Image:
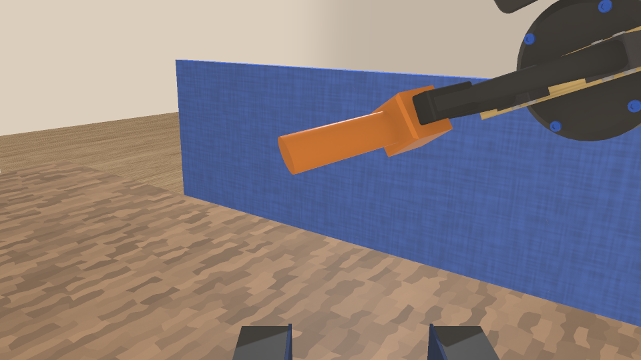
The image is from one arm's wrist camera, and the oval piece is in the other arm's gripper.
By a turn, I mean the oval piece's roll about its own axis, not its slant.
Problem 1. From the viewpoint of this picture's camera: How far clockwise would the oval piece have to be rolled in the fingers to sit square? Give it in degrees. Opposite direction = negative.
10
